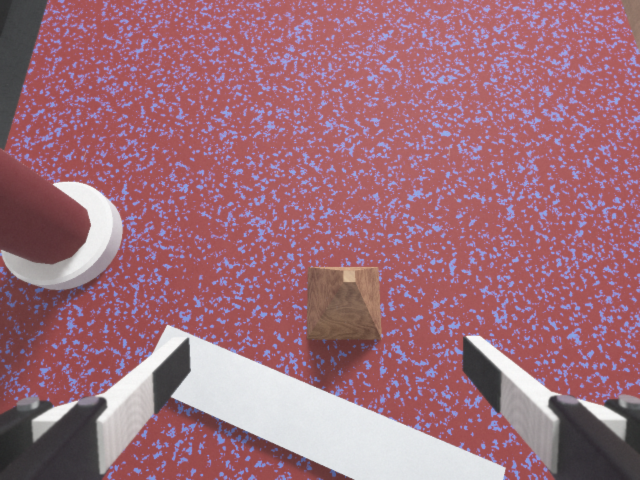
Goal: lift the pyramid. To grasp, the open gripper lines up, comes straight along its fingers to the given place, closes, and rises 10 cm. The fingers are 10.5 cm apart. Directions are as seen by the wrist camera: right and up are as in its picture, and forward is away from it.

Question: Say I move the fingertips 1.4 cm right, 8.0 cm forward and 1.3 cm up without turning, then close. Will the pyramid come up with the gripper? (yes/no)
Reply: no

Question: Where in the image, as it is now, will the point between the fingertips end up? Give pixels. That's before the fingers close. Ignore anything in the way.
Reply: [348, 292]

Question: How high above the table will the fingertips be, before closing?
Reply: 8.8 cm

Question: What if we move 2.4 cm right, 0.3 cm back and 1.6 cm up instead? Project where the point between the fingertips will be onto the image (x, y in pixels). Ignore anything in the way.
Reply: [388, 314]

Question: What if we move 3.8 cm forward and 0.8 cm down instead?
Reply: [324, 346]

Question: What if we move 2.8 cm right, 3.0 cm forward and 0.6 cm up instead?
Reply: [385, 323]

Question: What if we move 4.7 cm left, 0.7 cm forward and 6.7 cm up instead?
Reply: [209, 182]
